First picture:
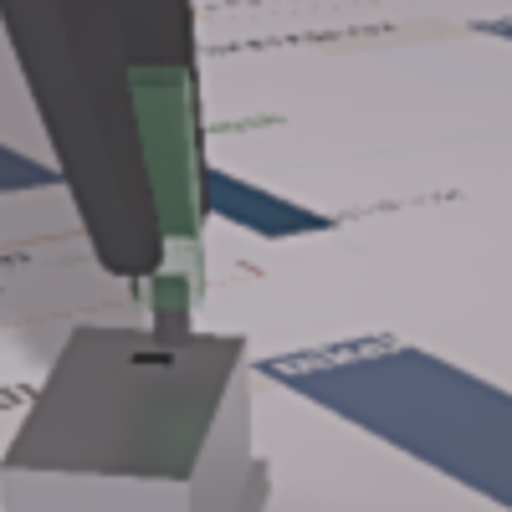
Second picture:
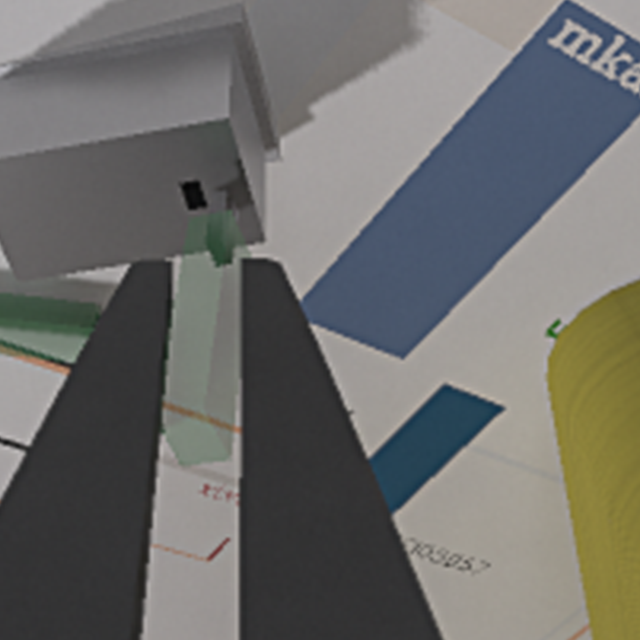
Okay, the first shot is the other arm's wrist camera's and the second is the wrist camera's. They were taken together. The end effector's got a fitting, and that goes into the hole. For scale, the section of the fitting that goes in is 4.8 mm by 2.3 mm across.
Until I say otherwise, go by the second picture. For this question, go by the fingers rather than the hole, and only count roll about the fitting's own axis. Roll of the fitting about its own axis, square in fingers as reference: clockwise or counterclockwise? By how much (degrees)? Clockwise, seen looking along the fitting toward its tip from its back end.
Unclear from this view: probably between 4° clockwise and 27° counterclockwise. A closer look or another angle would help.

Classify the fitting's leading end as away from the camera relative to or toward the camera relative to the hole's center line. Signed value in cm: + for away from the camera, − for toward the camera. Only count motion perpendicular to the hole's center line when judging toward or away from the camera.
0.1

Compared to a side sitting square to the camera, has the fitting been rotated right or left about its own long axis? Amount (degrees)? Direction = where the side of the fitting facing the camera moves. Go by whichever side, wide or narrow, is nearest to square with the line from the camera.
Can't tell exactly from this view: probably between 35° left and 4° left. I'd look again from closer, or from another side.

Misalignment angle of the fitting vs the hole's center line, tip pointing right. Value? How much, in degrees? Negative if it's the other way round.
4

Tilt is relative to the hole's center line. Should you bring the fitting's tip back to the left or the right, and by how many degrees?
The left, 4°

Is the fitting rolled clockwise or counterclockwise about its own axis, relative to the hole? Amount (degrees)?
Unclear from this view: somewhere between 14° clockwise and 16° counterclockwise. A closer look or another angle would help.

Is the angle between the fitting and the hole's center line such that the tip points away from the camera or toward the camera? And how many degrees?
0°
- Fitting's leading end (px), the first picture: (174, 343)
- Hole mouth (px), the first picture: (152, 358)
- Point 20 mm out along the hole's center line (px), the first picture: (144, 219)
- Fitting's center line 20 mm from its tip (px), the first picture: (162, 210)
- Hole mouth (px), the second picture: (193, 195)
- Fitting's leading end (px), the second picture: (225, 202)
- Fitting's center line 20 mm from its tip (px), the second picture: (210, 310)
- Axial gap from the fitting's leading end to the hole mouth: 0.0 cm
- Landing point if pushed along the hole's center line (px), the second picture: (225, 200)
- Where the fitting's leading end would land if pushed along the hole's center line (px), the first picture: (174, 345)

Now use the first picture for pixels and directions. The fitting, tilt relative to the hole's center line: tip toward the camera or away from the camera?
Away

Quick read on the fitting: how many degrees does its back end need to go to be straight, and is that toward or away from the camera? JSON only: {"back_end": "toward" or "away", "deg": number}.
{"back_end": "away", "deg": 4}
